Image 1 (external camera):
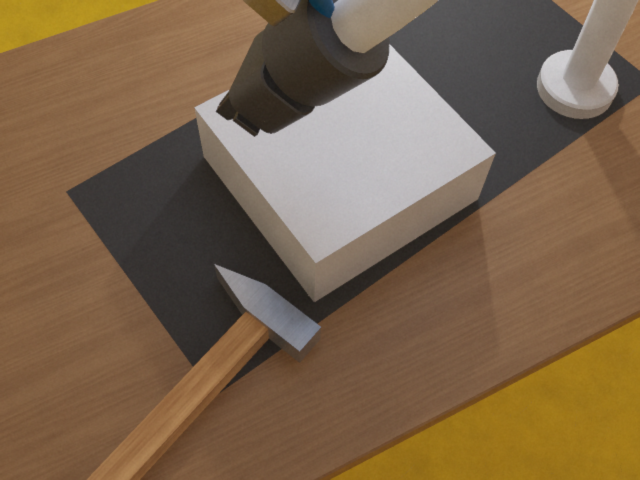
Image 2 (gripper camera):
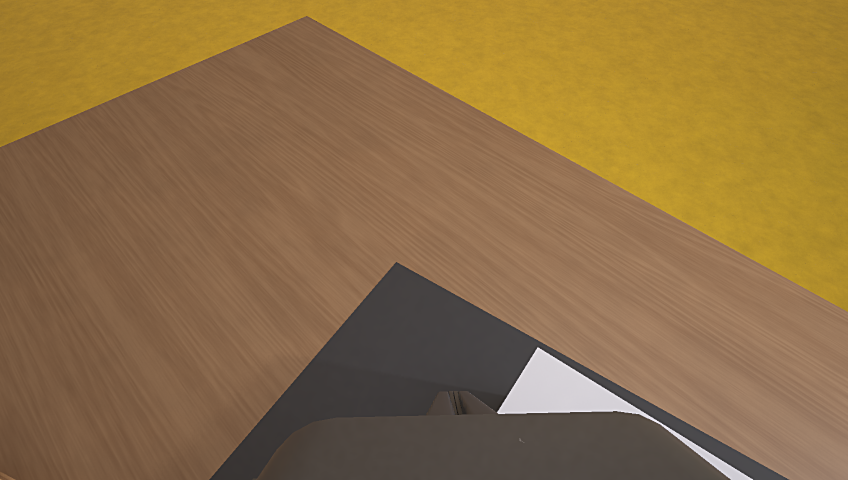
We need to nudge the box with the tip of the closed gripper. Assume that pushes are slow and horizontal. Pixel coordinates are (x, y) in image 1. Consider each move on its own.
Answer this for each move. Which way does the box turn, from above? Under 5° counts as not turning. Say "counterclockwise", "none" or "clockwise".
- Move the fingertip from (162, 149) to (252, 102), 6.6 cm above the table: clockwise
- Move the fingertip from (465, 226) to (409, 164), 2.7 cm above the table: counterclockwise
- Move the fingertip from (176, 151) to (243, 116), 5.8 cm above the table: clockwise
